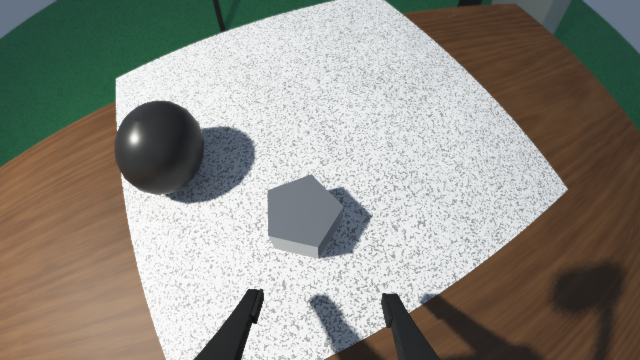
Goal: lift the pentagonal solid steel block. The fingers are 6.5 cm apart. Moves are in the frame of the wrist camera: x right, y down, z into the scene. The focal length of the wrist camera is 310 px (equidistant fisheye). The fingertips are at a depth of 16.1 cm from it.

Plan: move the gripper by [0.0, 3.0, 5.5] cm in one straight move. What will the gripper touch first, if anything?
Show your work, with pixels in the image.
Path of the gripper's tip: [322, 297] to [322, 307]
Height above the table: 4.3 cm to -1.9 cm
After 4.2 cm, a finger hits the table at [372, 308].
Answer: The table
